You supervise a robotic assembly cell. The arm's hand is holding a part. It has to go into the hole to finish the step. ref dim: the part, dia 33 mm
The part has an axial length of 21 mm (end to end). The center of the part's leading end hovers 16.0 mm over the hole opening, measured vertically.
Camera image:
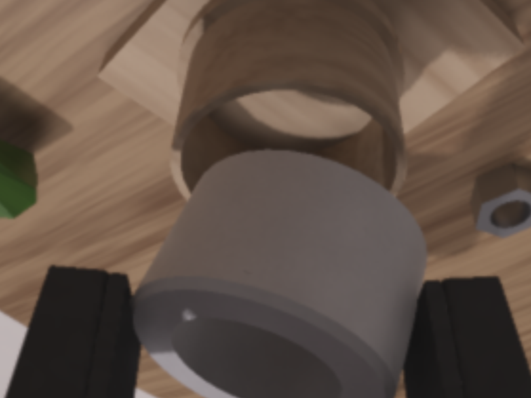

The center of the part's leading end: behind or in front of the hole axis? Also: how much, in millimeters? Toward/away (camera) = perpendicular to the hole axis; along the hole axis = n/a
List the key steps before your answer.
Leading end at (305, 241), hole at (288, 172)
Gap along the axis ≈ 16.0 mm
Pushed straight in, it lands at (305, 156)
Its miss has a component of 17.0 px toward the viewer
Scale that way ≈ 4.44 px/mm
Offset = 17.0 / 4.44 = 3.8 mm
Answer: In front, 3.8 mm
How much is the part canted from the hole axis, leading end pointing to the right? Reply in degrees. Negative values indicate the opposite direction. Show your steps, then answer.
Leading end at (305, 241)
20 mm back along its center line: (255, 366)
If it were straight, that would be at (305, 375)
The difference has a component of 49.7 px to the left
At about 8.62 px/mm, that's 49.7 / 8.62 = 5.8 mm
Its rear end leans asin(5.8 / 20) = 17° that way, so its leading end points to the right
Answer: +17
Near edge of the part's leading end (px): (309, 154)
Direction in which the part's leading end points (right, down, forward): [0.32, -0.56, 0.76]
